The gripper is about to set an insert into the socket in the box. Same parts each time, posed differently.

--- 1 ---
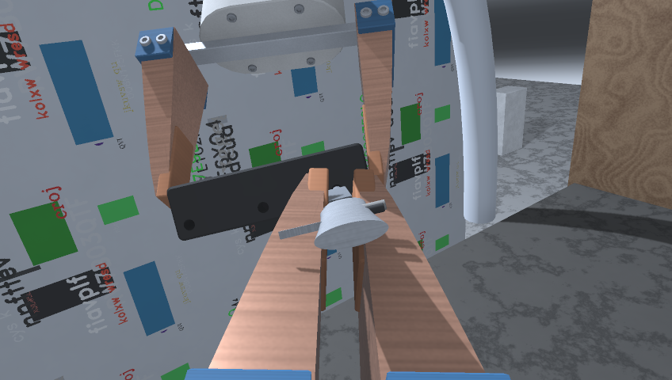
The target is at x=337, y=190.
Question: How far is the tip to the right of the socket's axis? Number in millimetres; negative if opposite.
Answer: 0.0
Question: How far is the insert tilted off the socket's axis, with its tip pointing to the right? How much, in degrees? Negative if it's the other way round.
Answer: 0
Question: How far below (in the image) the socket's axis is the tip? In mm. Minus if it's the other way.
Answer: 0.0

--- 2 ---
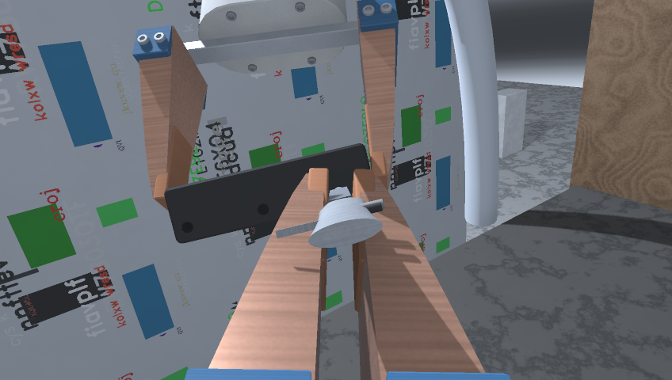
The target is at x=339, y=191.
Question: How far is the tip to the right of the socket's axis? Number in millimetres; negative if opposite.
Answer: 0.0
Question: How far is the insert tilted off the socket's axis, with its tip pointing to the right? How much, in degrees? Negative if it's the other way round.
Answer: 1
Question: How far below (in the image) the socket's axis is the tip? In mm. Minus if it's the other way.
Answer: -0.1

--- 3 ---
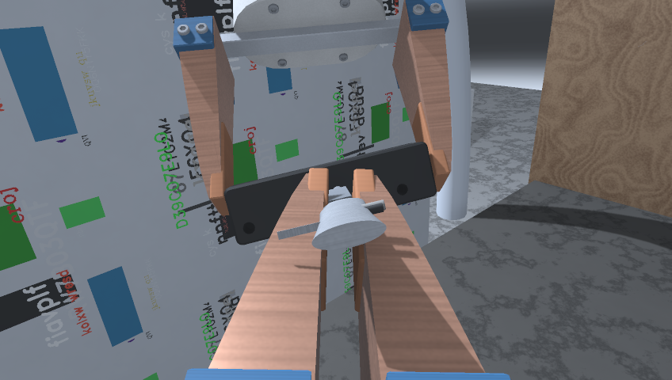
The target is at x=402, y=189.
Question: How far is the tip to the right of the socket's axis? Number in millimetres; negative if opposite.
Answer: -26.9
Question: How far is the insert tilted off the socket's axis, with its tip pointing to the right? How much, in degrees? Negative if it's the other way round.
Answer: 7
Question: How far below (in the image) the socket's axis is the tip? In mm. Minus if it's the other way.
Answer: 0.4

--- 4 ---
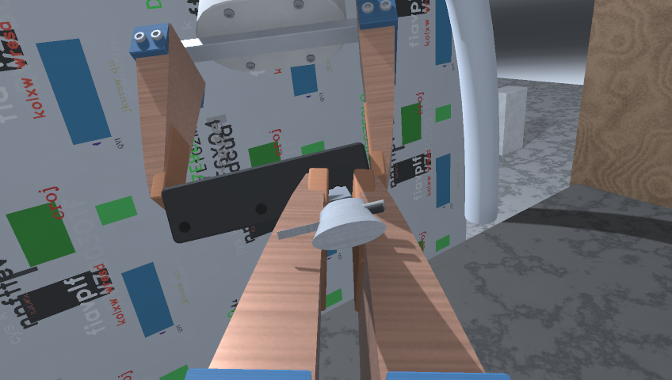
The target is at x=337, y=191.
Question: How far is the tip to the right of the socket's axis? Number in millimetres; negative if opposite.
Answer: 0.0
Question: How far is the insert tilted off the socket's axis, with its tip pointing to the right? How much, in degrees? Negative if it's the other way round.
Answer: 0
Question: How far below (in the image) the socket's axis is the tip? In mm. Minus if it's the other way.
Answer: 0.0
